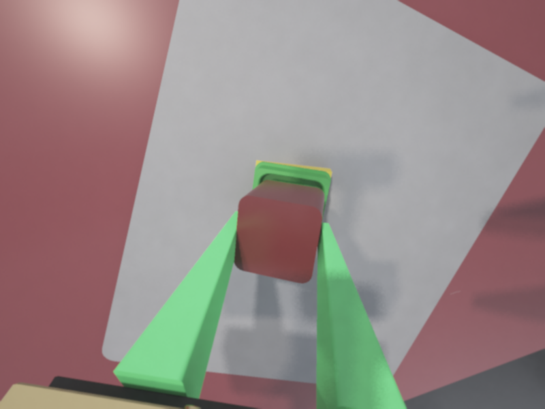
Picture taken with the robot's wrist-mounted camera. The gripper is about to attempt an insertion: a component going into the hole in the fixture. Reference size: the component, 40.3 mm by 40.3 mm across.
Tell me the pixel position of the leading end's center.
(288, 215)

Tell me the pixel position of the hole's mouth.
(287, 208)

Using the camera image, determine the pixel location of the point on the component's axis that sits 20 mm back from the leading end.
(282, 226)

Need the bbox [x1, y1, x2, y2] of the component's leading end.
[254, 178, 326, 250]

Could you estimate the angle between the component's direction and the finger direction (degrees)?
23

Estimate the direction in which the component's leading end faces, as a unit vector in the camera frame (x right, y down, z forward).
[0.21, -0.25, 0.95]

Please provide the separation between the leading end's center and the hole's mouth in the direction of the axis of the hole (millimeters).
12.1

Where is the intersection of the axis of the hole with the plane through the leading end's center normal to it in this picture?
(287, 214)

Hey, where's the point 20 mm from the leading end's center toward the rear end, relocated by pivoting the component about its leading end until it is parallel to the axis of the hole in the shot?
(287, 228)

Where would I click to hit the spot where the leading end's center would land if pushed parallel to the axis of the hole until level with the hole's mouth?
(288, 208)

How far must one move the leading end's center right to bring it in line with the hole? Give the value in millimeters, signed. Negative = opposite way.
-0.8

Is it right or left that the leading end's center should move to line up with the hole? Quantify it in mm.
0.8 mm left

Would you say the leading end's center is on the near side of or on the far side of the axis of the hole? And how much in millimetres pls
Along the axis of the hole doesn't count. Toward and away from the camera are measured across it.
0.1 mm to the far side

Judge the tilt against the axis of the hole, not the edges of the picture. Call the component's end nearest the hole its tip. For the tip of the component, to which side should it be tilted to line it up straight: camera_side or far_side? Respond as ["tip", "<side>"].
["tip", "camera_side"]

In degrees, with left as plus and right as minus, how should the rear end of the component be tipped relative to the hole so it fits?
-8°

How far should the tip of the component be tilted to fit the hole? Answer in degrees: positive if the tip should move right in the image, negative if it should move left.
-8°
